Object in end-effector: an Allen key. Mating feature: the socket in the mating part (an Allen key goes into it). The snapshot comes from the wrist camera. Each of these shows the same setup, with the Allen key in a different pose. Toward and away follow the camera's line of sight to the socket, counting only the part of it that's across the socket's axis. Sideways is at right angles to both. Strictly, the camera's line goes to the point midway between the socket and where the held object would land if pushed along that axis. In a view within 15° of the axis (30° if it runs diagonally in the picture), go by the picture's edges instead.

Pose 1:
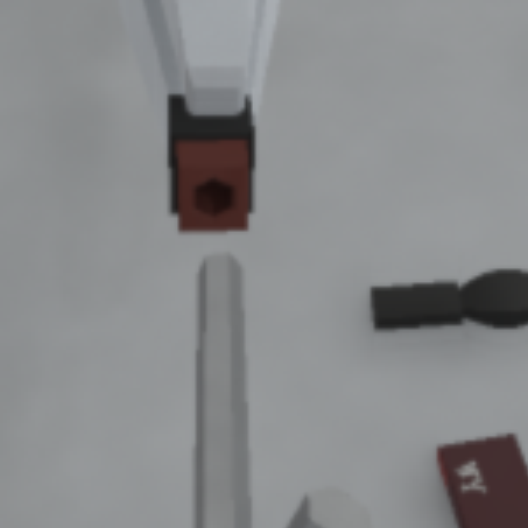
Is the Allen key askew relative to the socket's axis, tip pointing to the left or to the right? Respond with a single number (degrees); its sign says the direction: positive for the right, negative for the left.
2

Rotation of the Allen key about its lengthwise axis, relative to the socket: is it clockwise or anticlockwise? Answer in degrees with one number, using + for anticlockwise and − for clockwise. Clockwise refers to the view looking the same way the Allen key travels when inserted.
-21

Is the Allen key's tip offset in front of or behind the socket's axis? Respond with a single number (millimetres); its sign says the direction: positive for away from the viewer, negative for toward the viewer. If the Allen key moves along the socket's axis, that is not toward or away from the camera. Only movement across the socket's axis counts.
-3.1

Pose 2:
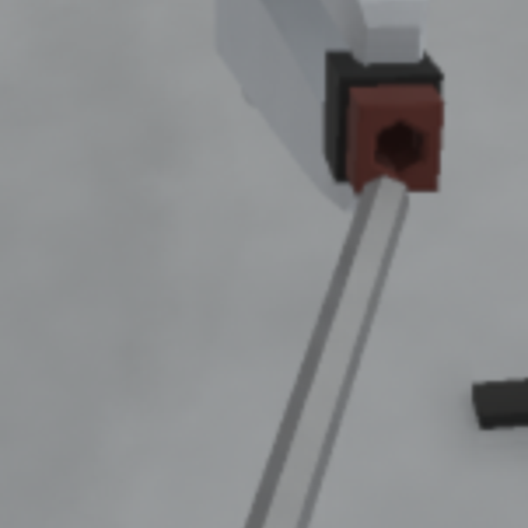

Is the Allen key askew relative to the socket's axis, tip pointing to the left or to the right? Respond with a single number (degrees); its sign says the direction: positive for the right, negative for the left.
30

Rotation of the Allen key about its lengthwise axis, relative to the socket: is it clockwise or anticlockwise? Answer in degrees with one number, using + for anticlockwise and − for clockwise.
12

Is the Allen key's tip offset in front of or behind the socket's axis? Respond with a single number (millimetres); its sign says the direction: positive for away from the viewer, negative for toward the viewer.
3.2

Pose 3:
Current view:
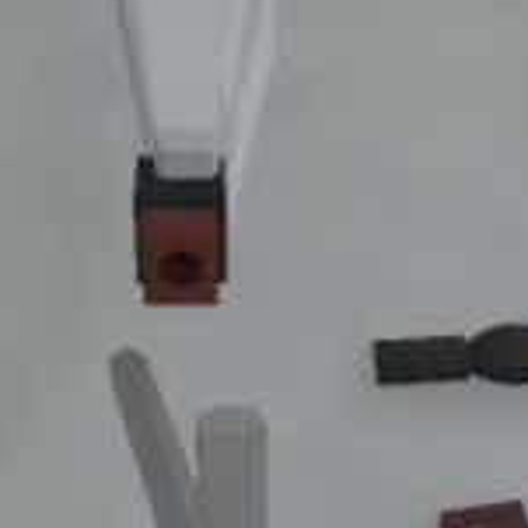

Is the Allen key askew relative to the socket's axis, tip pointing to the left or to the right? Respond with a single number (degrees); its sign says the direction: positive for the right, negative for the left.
-10

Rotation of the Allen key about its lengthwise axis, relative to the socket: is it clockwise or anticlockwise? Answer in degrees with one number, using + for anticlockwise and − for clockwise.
0

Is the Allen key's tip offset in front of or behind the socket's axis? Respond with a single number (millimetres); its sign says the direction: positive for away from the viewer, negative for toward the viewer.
11.3

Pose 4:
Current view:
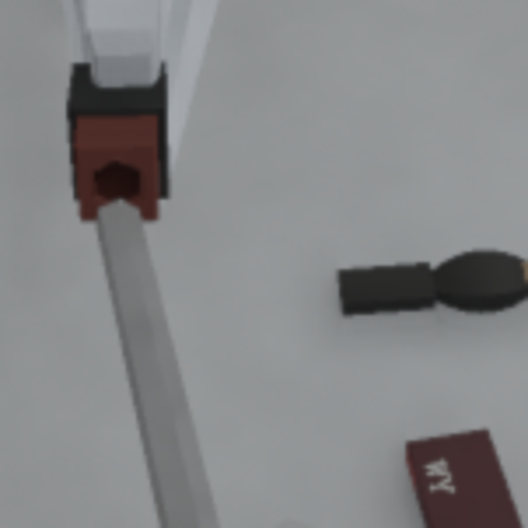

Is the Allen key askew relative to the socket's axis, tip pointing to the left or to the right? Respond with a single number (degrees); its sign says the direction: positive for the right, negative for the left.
-11

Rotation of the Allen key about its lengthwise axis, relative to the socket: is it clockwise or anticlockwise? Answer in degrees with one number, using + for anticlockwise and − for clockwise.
-10

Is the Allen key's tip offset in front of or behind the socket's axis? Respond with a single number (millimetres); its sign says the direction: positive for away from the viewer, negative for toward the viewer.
1.4

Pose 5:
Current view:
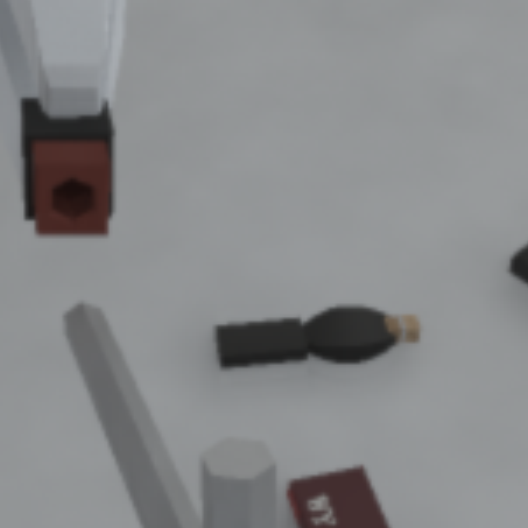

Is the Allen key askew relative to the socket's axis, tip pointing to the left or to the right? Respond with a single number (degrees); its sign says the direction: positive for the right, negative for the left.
-8

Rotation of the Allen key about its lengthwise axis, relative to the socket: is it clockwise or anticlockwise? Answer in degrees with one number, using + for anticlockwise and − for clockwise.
4

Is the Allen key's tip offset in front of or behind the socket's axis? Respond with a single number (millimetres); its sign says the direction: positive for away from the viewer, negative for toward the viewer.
9.2

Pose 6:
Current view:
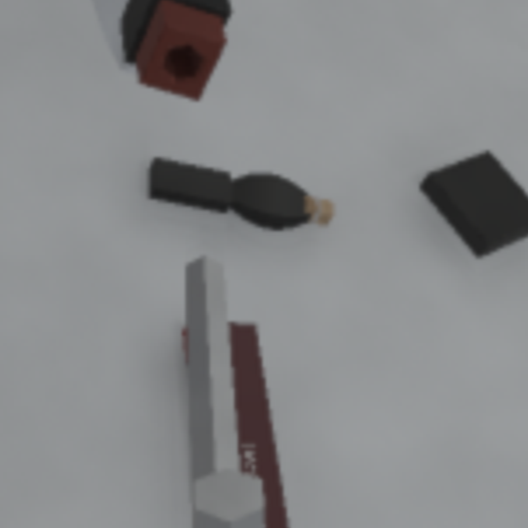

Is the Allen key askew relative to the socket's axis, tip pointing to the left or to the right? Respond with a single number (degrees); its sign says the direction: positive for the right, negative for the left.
3

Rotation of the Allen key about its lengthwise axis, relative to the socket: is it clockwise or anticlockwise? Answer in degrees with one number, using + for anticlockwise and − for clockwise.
22

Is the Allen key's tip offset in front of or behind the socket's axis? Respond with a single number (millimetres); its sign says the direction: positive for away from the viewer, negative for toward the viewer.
3.6
